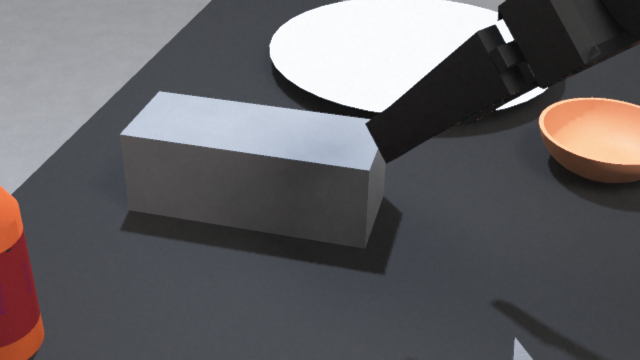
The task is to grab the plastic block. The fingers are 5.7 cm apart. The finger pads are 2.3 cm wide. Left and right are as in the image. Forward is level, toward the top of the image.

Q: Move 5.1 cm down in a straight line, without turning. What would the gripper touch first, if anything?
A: Nothing
